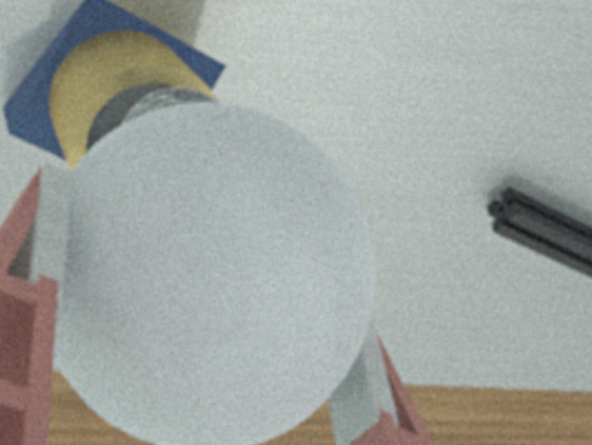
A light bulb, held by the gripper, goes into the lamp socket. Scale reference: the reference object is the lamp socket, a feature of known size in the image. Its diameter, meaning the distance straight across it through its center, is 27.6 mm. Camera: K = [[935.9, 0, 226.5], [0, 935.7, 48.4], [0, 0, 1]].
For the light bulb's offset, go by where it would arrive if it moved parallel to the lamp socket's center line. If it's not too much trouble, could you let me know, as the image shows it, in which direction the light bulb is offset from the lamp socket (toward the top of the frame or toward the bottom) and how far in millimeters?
Toward the top of the frame, 1.2 mm

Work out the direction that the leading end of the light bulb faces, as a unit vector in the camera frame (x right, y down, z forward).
[-0.13, -0.25, 0.96]

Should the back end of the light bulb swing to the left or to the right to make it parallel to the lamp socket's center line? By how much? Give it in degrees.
right, 9°

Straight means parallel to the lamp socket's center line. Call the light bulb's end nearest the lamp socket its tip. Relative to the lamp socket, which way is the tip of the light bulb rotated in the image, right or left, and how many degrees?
Right, 9 degrees

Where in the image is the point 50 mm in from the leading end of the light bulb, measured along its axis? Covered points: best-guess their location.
[201, 248]

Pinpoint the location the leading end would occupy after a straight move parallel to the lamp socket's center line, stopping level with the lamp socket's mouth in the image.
[172, 136]

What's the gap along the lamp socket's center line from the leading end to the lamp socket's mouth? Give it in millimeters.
3.5 mm

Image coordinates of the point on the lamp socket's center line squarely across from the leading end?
[153, 149]

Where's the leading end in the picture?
[176, 141]

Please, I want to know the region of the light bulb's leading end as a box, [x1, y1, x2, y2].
[121, 89, 230, 192]

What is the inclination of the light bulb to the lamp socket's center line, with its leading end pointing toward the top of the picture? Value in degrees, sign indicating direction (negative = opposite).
+1

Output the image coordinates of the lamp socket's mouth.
[149, 144]
